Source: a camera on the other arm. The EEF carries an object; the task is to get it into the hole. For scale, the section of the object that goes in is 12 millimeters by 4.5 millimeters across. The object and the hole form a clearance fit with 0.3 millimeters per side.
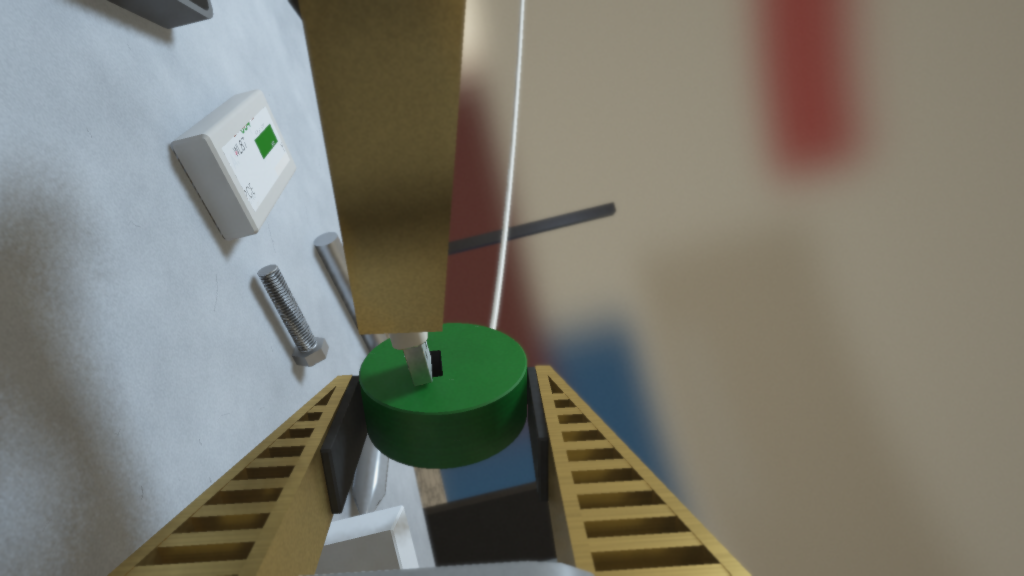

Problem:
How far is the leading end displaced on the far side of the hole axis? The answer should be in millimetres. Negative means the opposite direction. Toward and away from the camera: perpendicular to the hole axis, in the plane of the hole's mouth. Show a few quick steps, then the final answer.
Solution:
Leading end at [422, 371], hole at [431, 363]
Gap along the axis ≈ 0.5 mm
Pushed straight in, it lands at [423, 373]
Its miss has a component of 8.7 px nearer to the camera
Scale that way ≈ 2.14 px/mm
Offset = 8.7 / 2.14 = 4.1 mm
Answer: -4.1
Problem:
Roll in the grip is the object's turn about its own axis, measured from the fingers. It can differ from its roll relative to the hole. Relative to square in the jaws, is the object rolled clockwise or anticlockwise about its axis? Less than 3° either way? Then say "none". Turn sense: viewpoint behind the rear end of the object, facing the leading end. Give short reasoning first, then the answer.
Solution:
Across its leading end, its midline runs from [413, 373] to [431, 369]
Square in the fingers, that would run from [413, 373] to [431, 369]
So it's rolled about 0°
Answer: none
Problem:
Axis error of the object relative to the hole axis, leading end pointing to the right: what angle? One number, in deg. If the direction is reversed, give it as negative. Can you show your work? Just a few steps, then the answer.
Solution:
Leading end at [422, 371]
10 mm back along its center line: [412, 337]
If it were straight, that would be at [419, 336]
The difference has a component of 6.7 px to the left
At about 4.23 px/mm, that's 6.7 / 4.23 = 1.6 mm
Its rear end leans asin(1.6 / 10) = 9° that way, so its leading end points to the right
Answer: 9
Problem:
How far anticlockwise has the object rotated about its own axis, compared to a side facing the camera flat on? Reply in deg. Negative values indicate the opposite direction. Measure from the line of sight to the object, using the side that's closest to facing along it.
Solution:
-7
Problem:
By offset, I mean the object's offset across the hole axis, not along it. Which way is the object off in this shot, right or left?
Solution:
It's off to the left.
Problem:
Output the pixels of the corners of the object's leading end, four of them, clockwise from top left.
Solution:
[413, 361], [430, 356], [432, 382], [414, 387]
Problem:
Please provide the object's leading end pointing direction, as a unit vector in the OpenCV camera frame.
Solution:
[0.17, 0.89, 0.43]
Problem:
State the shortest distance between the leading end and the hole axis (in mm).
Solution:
4.7
